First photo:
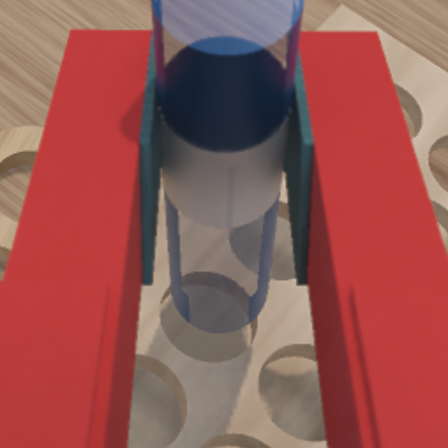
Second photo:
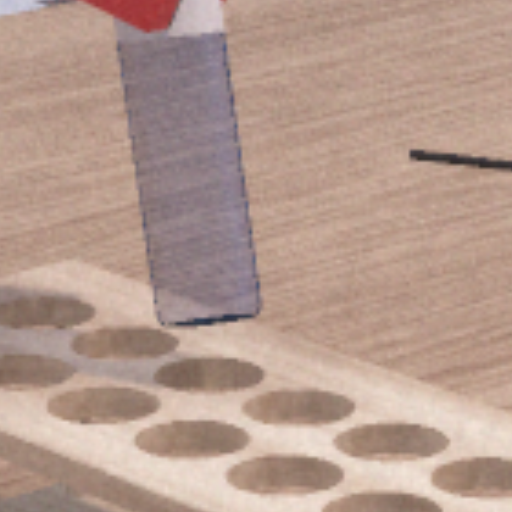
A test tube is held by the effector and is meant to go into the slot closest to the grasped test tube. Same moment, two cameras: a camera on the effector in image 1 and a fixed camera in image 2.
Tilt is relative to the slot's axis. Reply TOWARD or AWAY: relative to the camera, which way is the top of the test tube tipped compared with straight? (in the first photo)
TOWARD

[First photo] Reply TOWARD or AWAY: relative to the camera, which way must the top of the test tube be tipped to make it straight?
AWAY

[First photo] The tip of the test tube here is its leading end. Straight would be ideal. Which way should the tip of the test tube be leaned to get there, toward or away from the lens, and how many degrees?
Toward the lens, 13°

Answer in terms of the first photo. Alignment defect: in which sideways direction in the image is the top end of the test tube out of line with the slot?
Left
